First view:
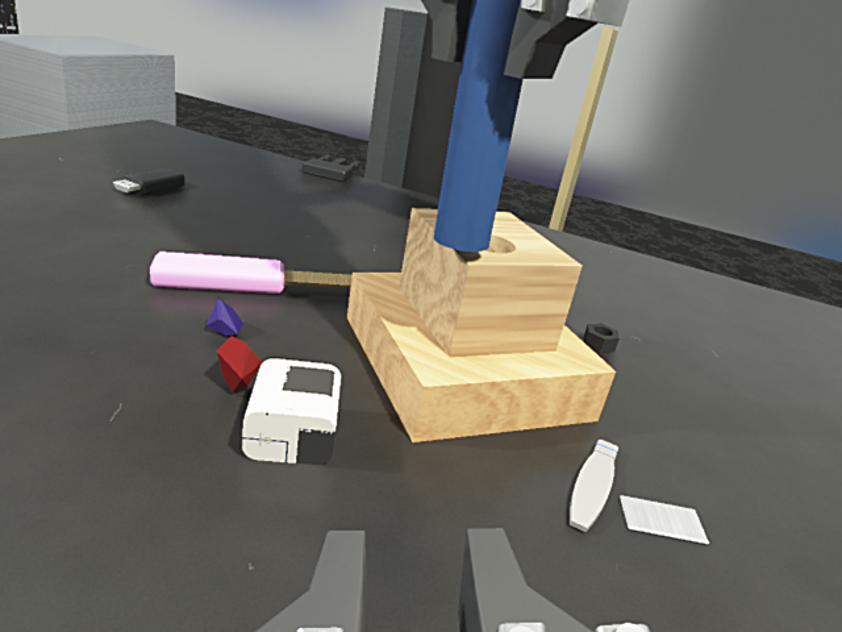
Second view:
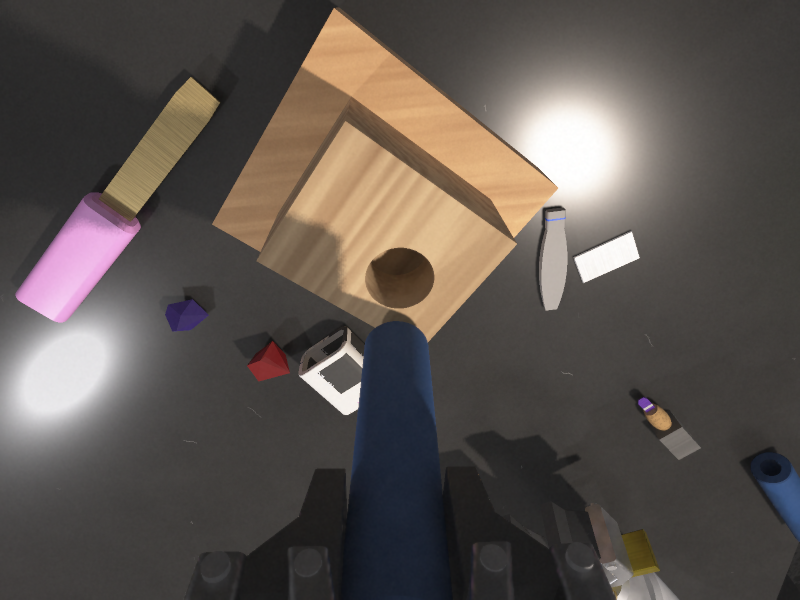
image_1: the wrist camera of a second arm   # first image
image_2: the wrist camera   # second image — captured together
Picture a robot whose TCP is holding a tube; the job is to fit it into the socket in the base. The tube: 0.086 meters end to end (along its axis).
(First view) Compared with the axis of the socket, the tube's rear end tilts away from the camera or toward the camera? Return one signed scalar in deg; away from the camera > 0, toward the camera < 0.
3
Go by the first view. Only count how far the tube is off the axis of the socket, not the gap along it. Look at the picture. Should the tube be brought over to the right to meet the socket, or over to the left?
right
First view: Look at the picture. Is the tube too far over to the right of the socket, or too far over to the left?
left
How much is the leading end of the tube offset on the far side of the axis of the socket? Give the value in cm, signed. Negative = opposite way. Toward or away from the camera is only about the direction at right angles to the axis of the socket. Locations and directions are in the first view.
-2.05
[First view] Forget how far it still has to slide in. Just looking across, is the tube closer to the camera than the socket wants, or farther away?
closer
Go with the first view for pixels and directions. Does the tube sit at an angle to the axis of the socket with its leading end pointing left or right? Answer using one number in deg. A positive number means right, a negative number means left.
1
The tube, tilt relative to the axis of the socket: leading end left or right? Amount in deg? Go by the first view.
Right, 1°
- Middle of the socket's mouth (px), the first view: (489, 242)
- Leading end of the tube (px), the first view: (461, 242)
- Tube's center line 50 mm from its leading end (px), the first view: (487, 100)
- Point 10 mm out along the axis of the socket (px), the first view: (495, 219)
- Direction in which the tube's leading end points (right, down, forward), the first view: [-0.15, 0.90, 0.40]
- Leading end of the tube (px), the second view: (396, 348)
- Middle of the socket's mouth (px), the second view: (399, 279)
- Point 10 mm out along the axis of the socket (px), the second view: (401, 295)
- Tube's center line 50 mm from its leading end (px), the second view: (396, 468)
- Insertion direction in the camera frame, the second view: [-0.05, -0.52, 0.85]
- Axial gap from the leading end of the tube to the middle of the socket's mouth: 0.49 cm
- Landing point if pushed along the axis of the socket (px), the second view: (395, 339)
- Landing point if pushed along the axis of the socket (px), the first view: (458, 254)
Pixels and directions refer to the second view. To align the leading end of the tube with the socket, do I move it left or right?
Right
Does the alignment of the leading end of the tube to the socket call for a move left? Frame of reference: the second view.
No
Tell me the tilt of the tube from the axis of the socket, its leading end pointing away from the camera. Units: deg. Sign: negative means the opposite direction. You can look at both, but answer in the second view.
2
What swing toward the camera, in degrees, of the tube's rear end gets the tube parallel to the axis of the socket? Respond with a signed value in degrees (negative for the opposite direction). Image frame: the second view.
-2
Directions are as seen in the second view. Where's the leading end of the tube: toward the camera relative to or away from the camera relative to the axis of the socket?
Away
